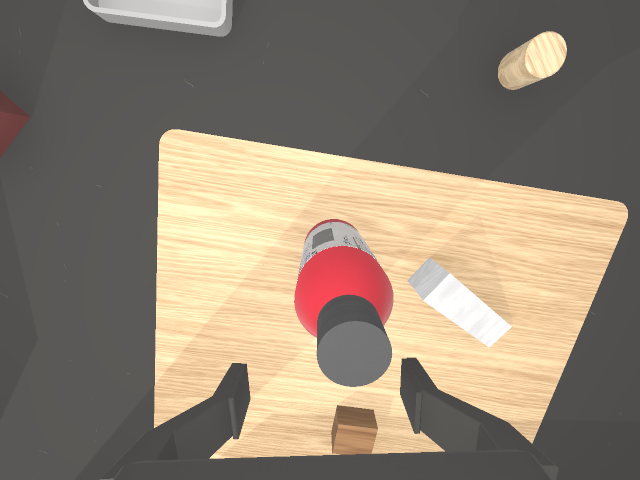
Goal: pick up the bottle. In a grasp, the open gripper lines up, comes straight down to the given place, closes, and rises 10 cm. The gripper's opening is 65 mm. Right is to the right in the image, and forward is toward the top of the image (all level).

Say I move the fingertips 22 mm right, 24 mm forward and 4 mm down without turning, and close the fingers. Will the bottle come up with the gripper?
Yes

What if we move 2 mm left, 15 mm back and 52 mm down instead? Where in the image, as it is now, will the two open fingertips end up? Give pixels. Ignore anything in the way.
(267, 339) and (372, 336)
